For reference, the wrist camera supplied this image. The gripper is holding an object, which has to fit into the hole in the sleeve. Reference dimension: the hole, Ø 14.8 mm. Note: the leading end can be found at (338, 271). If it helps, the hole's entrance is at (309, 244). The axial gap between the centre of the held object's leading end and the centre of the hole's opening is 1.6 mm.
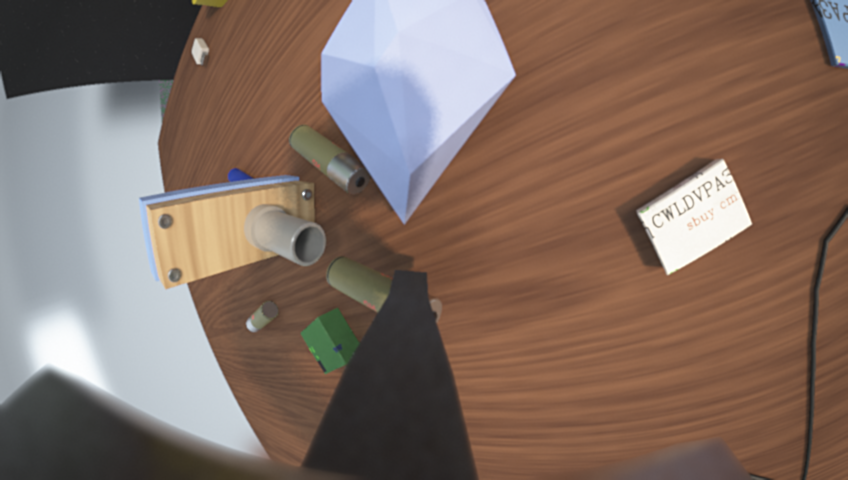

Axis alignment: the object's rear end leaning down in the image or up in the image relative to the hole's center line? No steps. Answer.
Down
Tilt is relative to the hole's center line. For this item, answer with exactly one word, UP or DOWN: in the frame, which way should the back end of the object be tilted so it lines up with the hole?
UP
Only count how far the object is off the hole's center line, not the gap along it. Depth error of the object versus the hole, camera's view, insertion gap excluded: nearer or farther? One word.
farther
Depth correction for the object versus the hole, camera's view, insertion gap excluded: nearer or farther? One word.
nearer
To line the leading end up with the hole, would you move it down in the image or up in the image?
Up
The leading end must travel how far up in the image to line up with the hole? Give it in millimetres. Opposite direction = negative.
5.6
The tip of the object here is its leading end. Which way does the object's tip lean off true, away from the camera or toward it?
Away
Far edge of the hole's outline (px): (322, 250)
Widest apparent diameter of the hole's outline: 37 px
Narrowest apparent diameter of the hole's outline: 28 px
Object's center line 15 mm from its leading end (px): (361, 283)
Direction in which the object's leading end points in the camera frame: [-0.79, -0.26, 0.56]
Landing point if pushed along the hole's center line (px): (336, 270)
